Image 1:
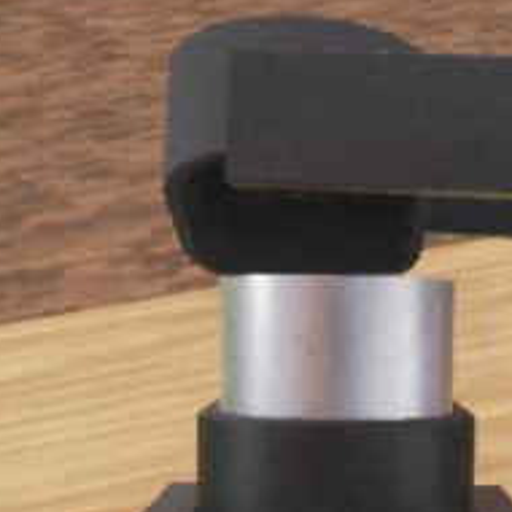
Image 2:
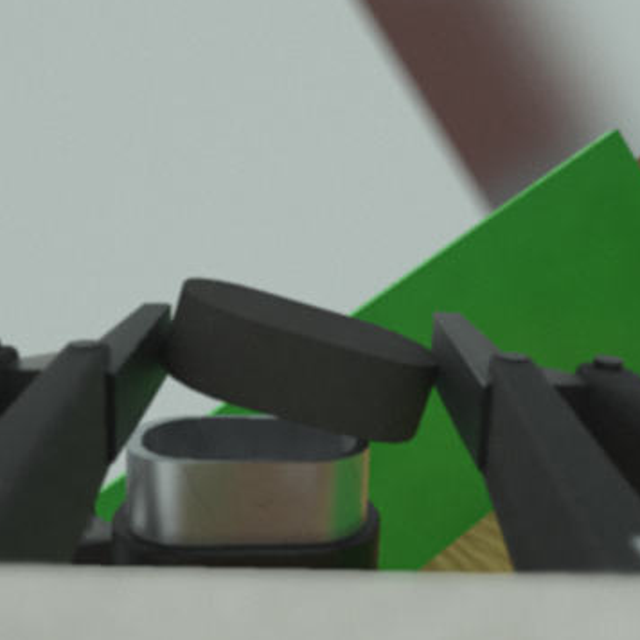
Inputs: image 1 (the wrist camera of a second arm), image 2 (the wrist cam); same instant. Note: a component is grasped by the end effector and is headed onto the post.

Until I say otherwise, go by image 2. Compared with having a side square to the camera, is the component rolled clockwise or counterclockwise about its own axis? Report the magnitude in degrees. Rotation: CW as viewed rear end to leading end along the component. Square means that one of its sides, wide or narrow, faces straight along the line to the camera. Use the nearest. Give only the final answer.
8° counterclockwise
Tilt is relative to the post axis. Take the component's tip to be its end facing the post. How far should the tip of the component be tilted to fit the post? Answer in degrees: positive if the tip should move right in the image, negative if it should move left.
+16°
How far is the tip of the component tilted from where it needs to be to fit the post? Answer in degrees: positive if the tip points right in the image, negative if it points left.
-16°
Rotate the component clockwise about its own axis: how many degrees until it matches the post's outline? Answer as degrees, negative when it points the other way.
1
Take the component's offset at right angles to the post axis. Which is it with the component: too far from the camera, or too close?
Too far from the camera, 5.6 mm.
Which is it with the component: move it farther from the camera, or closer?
Move it closer to the camera, 5.6 mm.
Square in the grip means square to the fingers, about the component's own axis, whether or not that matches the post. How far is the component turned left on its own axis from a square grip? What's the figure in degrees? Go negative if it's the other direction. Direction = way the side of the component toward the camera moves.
-5
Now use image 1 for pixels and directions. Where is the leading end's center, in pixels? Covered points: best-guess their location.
(300, 229)
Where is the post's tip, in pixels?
(337, 282)
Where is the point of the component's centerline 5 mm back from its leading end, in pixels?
(301, 195)
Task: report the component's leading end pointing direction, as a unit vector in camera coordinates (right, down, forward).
[-0.02, 0.99, -0.14]
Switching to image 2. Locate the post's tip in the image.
(249, 437)
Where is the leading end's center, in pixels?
(290, 394)
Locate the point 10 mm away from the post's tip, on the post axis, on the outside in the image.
(250, 389)
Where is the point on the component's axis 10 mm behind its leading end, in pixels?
(304, 350)
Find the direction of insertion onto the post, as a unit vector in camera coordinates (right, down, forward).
[-0.04, 0.98, 0.18]
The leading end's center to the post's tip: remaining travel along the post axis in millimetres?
7.5 mm
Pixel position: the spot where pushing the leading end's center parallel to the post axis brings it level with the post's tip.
(289, 428)
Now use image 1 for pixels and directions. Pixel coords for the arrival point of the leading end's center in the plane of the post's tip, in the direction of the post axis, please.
(299, 284)
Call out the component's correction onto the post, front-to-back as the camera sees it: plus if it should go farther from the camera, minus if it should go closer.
-8.4 mm
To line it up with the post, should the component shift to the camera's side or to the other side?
the camera's side
